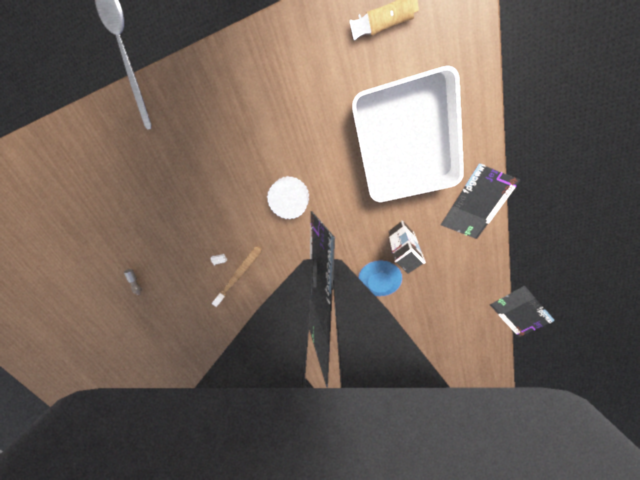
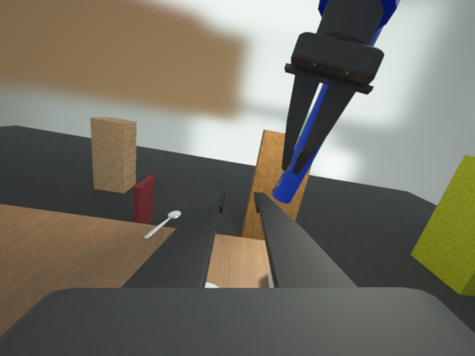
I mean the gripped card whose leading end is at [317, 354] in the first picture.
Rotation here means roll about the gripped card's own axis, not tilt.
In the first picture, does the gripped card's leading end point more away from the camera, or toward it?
Away
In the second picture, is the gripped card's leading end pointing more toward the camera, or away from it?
Toward
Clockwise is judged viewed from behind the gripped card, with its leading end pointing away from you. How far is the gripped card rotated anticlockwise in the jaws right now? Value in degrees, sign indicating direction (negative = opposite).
12.9
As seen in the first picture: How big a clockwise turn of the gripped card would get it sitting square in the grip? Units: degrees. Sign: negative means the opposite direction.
12.9
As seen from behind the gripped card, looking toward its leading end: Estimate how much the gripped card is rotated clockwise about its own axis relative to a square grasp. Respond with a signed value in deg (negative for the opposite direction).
-12.9
